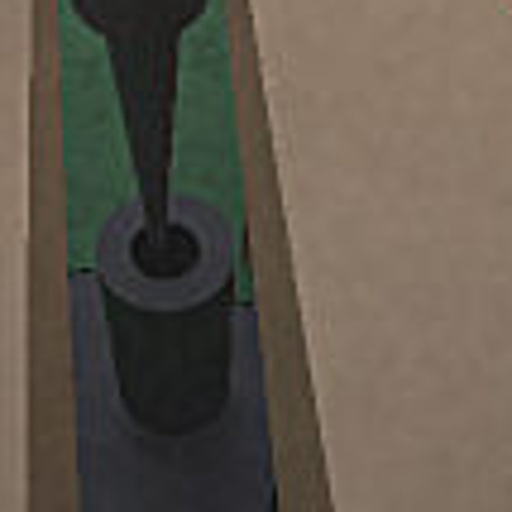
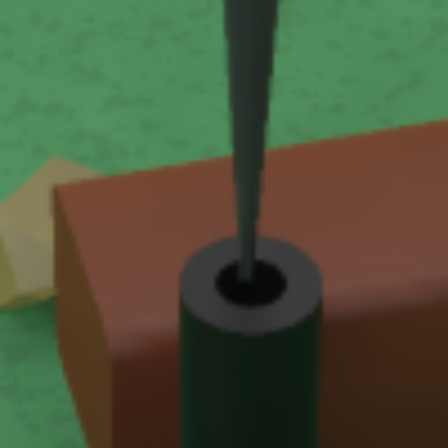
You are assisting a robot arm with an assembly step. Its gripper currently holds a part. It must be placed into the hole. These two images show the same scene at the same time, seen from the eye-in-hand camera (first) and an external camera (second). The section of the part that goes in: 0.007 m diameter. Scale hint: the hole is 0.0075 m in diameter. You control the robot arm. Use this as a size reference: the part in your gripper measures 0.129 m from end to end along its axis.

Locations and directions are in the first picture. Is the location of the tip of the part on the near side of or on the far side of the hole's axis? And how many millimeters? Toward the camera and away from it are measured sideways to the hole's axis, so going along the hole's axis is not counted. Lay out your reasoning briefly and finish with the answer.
The first picture: leading end at x=157, y=243, hole at x=165, y=250
The second picture: leading end at x=246, y=276, hole at x=251, y=283
Let g be the gap along the axis, d the offset away from the first picture's camera, and s the offset to the right in the first picture
s ≈ -0.7 mm
In the first picture it looks 0.8 mm out along the axis: 0.41 g + 0.91 d + 0.01 s = 0.8
In the second picture it looks 0.7 mm out along the axis: 0.73 g + 0.26 d + 0.64 s = 0.7
Solving: g = 1.5 mm, d = 0.2 mm
So: 0.2 mm to the far side
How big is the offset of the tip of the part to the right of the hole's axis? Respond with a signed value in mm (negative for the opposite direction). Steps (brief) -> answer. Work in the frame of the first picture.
Leading end at x=157, y=243, hole at x=165, y=250
Gap along the axis ≈ 1.5 mm
Pushed straight in, it lands at x=158, y=248
Its miss has a component of 6.8 px left
Scale that way ≈ 9.36 px/mm
Offset = 6.8 / 9.36 = 0.7 mm
So: -0.7
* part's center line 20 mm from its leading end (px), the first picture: x=151, y=162
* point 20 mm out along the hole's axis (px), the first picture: x=160, y=171
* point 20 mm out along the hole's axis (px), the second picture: x=253, y=138
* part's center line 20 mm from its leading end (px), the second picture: x=248, y=131
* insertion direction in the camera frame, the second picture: [0.04, 0.74, 0.67]
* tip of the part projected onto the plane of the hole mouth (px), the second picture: x=246, y=286
